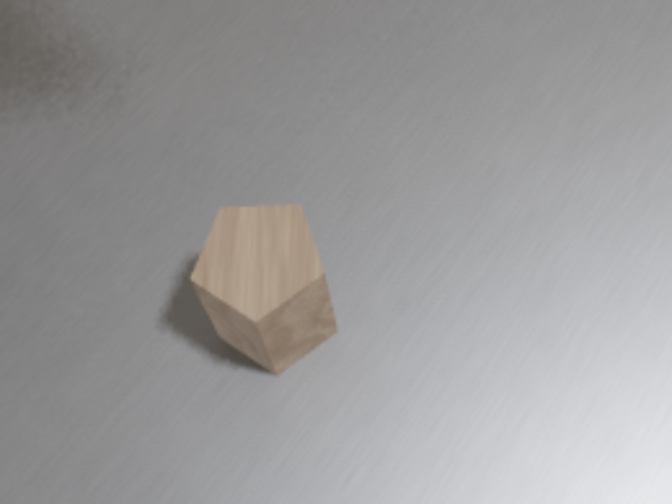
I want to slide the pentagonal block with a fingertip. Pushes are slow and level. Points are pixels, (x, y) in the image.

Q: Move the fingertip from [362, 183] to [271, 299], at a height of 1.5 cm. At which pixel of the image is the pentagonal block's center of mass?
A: [269, 288]

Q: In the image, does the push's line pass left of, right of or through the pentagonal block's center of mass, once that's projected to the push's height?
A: Through it

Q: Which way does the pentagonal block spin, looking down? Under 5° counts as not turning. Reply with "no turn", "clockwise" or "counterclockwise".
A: no turn
